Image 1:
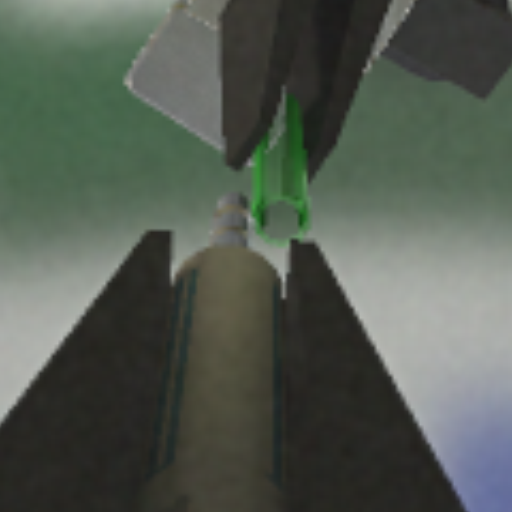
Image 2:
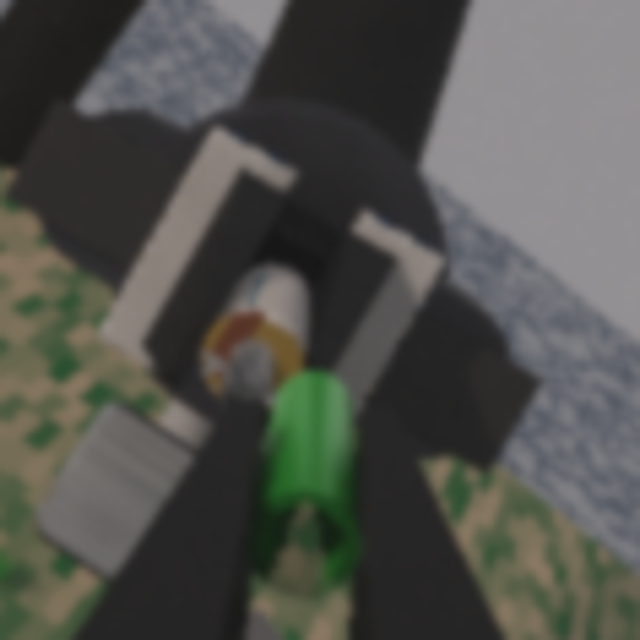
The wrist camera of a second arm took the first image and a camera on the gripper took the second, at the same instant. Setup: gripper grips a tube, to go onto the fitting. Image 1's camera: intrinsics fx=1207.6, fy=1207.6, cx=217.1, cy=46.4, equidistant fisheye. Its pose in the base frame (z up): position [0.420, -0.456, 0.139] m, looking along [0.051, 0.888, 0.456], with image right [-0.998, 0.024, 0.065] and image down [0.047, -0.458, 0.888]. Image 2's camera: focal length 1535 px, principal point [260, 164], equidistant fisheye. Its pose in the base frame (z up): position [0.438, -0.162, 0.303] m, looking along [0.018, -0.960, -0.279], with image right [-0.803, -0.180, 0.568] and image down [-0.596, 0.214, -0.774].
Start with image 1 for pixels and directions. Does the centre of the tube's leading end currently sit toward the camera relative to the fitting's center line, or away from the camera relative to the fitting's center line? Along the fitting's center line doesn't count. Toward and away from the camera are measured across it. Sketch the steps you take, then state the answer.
Leading end at [281, 221], fitting at [233, 207]
Gap along the axis ≈ 7.4 mm
Pushed straight on, it lands at [281, 241]
Its miss has a component of 33.3 px away from the camera
Scale that way ≈ 6.68 px/mm
Offset = 33.3 / 6.68 = 5.0 mm
So: away

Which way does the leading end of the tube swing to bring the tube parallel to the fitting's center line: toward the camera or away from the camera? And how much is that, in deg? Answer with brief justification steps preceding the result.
Leading end at [281, 221]
50 mm back along its center line: [278, 116]
If it were straight, that would be at [278, 116]
The difference has a component of 0.0 px toward the camera
At about 5.2 px/mm, that's 0.0 / 5.2 = 0.0 mm
Its rear end leans asin(0.0 / 50) = 0° that way
So: 0 deg
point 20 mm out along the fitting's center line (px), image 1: [236, 158]
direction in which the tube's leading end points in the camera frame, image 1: [-0.04, 0.25, -0.97]
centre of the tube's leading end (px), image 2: [313, 409]
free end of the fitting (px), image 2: [239, 400]
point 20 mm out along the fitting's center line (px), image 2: [227, 438]
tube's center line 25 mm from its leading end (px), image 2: [309, 462]
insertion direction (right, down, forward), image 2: [0.05, -0.03, 1.00]
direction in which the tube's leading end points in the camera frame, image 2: [0.05, -0.03, 1.00]
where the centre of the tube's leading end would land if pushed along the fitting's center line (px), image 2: [314, 396]

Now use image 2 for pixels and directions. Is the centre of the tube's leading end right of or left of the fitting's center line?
right

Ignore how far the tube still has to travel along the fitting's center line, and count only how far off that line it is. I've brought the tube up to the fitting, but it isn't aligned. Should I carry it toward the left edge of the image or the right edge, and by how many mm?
The left edge, 8.4 mm
